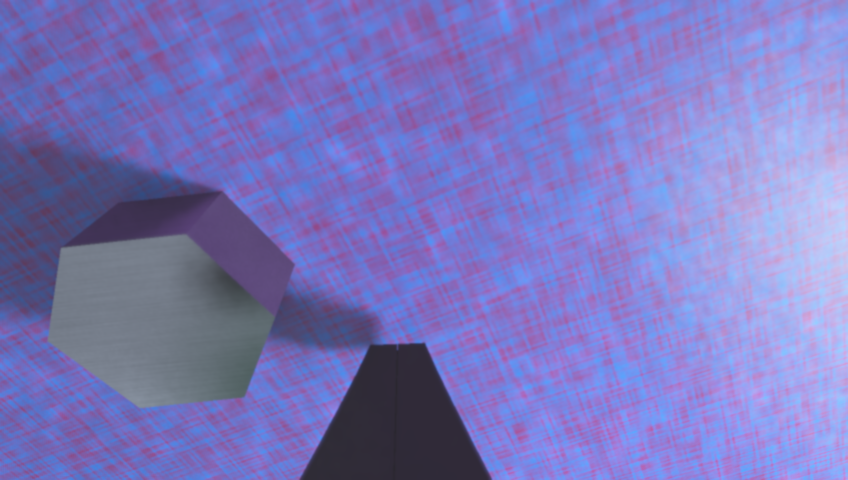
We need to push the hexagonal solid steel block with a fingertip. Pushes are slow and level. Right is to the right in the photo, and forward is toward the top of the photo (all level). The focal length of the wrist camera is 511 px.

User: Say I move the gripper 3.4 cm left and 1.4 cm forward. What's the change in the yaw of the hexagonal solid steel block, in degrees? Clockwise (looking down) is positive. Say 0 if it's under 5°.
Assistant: 0
